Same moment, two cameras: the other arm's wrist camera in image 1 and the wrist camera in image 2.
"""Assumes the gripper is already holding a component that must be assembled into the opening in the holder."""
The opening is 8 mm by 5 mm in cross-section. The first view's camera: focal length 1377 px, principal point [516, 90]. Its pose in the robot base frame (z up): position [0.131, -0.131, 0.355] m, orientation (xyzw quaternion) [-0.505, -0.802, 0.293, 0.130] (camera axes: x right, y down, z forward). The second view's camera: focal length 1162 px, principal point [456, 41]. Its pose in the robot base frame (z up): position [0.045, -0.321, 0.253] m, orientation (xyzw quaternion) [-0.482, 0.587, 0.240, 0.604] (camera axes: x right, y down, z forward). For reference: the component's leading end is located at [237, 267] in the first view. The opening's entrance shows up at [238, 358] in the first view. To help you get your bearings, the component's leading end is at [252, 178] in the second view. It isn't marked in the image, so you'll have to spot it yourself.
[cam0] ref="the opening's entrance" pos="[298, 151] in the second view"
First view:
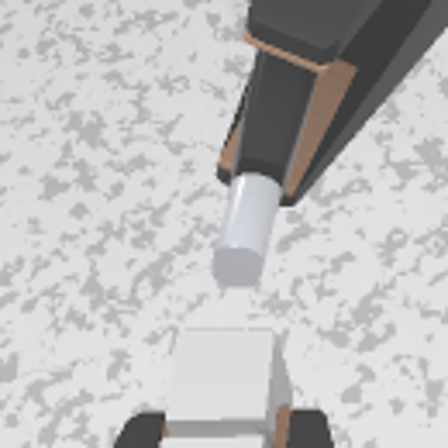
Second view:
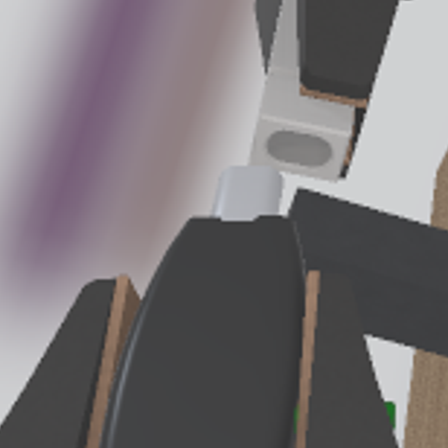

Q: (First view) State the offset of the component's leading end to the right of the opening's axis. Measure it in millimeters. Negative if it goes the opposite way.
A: -1.2

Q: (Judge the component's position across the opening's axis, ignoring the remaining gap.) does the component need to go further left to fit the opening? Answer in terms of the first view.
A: no

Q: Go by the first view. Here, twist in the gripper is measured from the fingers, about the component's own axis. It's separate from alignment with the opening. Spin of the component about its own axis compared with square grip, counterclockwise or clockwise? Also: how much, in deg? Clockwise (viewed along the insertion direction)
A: Counterclockwise, 0.1°

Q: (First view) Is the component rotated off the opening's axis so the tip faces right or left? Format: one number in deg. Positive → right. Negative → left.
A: -5.4

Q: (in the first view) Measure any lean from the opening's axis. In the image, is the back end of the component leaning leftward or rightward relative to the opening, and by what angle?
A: Rightward, 5.4°

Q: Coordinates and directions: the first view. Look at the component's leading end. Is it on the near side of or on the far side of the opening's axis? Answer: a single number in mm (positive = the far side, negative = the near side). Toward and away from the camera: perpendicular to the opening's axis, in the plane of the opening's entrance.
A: -4.8

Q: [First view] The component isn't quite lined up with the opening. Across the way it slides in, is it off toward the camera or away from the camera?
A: toward

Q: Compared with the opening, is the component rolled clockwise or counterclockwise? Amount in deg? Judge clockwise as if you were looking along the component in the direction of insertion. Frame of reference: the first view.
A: Counterclockwise, 16.9°

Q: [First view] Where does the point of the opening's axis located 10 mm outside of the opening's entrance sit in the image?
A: [250, 264]

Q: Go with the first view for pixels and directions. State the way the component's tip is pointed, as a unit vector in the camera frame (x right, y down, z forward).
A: [-0.08, 0.76, -0.64]

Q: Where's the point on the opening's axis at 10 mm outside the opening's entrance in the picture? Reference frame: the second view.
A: [290, 206]

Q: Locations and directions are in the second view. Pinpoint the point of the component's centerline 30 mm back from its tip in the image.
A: [206, 403]

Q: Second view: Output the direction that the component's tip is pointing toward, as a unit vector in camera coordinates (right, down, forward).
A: [0.01, -0.64, 0.77]

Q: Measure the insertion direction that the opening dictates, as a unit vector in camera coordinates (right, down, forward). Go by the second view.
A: [-0.01, -0.57, 0.82]

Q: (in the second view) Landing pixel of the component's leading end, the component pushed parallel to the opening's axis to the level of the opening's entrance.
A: [259, 142]

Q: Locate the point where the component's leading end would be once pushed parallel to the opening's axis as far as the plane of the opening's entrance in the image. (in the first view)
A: [228, 330]
